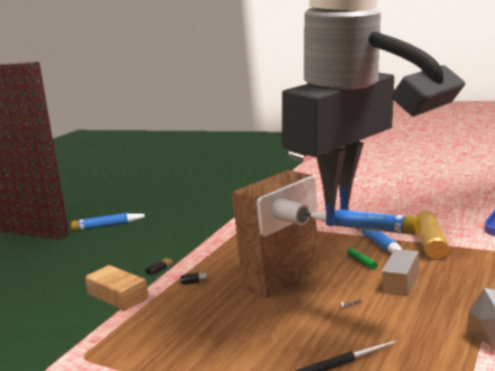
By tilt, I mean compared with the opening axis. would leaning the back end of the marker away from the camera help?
no
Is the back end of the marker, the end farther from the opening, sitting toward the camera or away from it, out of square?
Away from it
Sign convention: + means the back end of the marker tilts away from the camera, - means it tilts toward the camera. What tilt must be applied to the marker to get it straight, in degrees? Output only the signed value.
-6.7
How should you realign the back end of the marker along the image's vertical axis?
Tilt it down
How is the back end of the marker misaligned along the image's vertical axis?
Tilted up
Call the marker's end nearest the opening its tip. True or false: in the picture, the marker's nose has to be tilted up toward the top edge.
True
